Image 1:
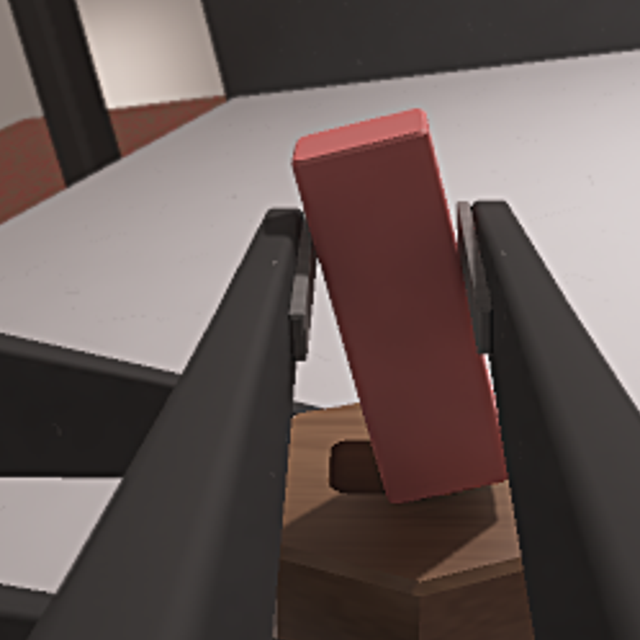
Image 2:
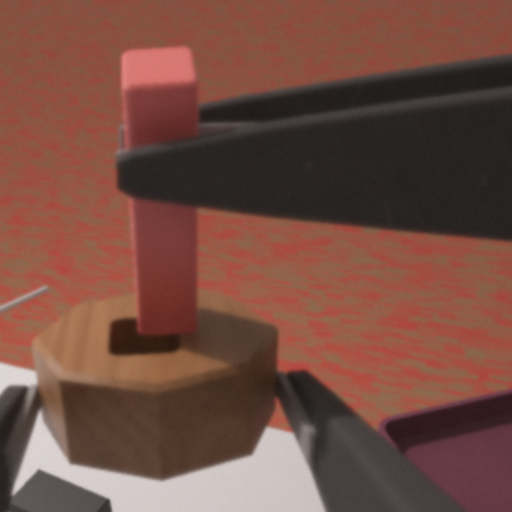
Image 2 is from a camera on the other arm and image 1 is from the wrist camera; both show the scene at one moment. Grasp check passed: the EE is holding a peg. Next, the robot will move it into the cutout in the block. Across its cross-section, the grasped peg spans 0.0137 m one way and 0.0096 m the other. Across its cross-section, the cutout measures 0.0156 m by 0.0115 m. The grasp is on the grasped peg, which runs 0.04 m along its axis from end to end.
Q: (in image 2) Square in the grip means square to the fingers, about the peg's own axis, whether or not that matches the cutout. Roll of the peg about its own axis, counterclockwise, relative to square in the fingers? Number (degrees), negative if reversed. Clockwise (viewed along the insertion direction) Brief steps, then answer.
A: Across its tip, its midline runs from (140, 312) to (192, 309)
Square in the fingers, that would run from (140, 312) to (192, 309)
So it's rolled about 0°
Final answer: 0
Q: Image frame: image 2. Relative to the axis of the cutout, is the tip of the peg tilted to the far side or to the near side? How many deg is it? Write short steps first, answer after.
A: If it were straight, the peg would be seen about 69° from end-on
It's seen about 54° from end-on
Its rear end leans 69 - 54 = 15° to the near side, so its tip points to the far side
Final answer: 15° to the far side
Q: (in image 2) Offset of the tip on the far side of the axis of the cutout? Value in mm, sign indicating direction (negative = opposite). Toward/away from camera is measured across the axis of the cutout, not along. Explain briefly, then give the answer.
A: Image 2: tip at (166, 310), cutout at (144, 334)
Image 1: tip at (447, 471), cutout at (397, 466)
Let g be the gap along the axis, d the offset away from image 2's camera, and s the offset to the right in image 2
s ≈ 3.9 mm
In image 2 it looks 3.8 mm out along the axis: 0.92 g + 0.39 d - 0.01 s = 3.8
In image 1 it looks 5.6 mm across the axis (right is positive): 1.0 d + 0.03 s = 5.6
Solving: g = 1.8 mm, d = 5.5 mm
Final answer: 5.5
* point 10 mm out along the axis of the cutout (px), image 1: (399, 387)
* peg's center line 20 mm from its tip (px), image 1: (405, 310)
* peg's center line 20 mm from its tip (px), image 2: (163, 201)
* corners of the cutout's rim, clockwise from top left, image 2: (110, 318), (177, 315), (182, 352), (107, 356)
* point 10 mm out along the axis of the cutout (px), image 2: (140, 275)
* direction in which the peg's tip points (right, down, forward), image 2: [0.05, 0.73, 0.69]
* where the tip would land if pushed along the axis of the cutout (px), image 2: (167, 320)
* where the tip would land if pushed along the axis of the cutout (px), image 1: (447, 485)
